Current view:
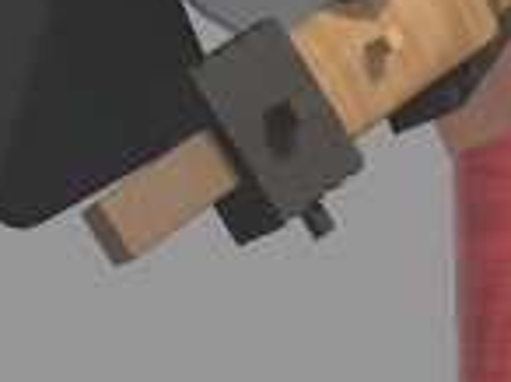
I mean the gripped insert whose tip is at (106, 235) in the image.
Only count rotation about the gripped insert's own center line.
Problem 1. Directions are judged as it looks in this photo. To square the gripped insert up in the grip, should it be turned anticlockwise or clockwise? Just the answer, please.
Clockwise
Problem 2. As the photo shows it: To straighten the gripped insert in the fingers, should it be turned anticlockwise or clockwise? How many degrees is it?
15° clockwise
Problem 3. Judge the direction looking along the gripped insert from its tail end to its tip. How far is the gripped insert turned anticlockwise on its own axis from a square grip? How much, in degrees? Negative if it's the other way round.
-15
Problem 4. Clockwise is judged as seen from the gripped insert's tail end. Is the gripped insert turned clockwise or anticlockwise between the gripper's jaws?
Clockwise
